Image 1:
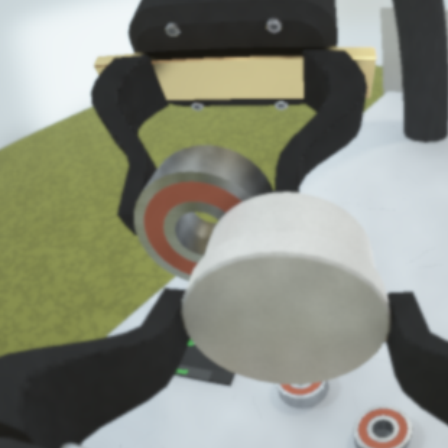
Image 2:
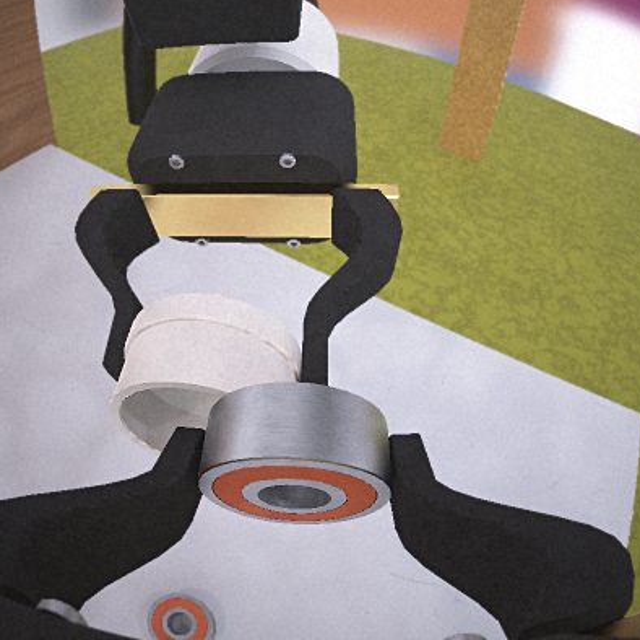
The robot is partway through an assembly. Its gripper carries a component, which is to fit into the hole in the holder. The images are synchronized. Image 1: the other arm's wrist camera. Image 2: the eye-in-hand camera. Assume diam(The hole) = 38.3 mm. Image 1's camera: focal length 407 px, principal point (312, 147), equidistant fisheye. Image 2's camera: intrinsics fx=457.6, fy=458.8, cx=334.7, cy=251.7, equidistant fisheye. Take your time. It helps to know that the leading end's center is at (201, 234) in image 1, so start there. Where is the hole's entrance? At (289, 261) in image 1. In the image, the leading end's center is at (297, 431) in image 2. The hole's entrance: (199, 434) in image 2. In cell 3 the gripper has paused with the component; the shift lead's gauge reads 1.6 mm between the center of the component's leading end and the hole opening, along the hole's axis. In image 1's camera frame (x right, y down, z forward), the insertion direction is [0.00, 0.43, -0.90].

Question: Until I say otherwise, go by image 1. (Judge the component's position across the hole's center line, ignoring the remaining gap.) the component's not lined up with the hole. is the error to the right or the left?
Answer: to the left
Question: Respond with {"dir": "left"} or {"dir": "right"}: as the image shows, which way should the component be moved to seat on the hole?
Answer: {"dir": "right"}
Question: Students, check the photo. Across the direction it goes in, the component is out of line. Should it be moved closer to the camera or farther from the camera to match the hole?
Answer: Farther
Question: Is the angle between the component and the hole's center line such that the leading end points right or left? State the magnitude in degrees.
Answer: 0°
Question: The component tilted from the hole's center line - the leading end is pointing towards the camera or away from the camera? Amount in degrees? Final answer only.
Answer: 0°
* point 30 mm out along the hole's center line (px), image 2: (178, 557)
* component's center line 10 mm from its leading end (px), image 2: (295, 474)
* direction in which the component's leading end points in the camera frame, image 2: [0.00, -0.64, 0.77]
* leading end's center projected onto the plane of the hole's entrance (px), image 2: (297, 424)
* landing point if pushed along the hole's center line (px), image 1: (199, 238)
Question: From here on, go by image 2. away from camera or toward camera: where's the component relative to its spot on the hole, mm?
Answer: toward camera, 12 mm
